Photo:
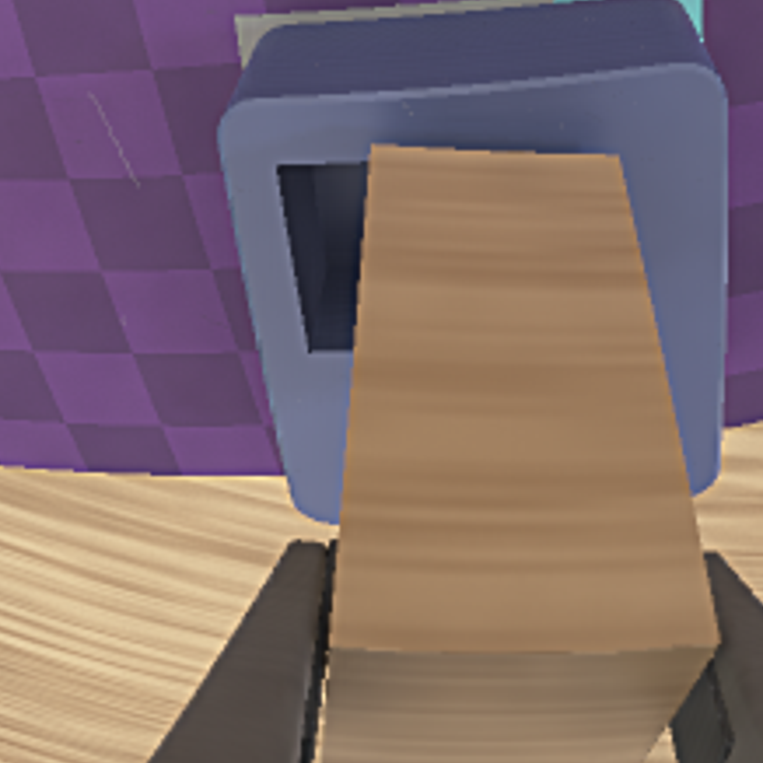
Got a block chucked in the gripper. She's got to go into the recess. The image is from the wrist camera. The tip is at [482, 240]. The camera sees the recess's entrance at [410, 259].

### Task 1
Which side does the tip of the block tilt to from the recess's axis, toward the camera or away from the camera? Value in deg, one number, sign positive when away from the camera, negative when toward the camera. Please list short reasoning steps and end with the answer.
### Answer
Tip at [482, 240]
50 mm back along its center line: [495, 512]
If it were straight, that would be at [484, 468]
The difference has a component of 48.4 px away from the camera
At about 5.7 px/mm, that's 48.4 / 5.7 = 8.5 mm
Its rear end leans asin(8.5 / 50) = 10° that way, so its tip points toward the camera
Final answer: -10
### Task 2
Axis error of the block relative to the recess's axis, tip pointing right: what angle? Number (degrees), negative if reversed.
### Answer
-2
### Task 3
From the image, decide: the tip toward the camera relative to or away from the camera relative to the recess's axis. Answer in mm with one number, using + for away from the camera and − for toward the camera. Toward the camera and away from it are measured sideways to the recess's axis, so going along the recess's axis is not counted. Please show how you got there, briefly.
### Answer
Tip at [482, 240], recess at [410, 259]
Gap along the axis ≈ 3.8 mm
Pushed straight in, it lands at [482, 226]
Its miss has a component of 34.9 px toward the camera
Scale that way ≈ 5.26 px/mm
Offset = 34.9 / 5.26 = 6.6 mm
Final answer: -6.6
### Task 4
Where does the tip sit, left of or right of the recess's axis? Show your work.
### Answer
Tip at [482, 240], recess at [410, 259]
Gap along the axis ≈ 3.8 mm
Pushed straight in, it lands at [482, 226]
Its miss has a component of 70.8 px right
Scale that way ≈ 6.57 px/mm
Offset = 70.8 / 6.57 = 10.8 mm
Final answer: right
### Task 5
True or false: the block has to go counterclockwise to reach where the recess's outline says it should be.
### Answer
True.
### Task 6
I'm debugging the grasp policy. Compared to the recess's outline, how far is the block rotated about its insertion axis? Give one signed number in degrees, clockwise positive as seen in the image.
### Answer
10°
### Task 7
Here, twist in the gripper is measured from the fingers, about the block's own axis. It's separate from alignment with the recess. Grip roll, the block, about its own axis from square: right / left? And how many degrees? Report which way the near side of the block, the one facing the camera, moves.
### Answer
0 deg
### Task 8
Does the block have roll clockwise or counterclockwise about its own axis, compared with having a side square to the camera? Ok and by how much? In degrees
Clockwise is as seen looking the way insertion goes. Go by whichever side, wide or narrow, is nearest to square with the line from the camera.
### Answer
clockwise, 8 deg
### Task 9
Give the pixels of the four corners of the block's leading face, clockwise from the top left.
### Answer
[370, 143], [618, 154], [580, 320], [358, 311]
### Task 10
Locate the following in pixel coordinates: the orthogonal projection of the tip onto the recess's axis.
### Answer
[409, 273]
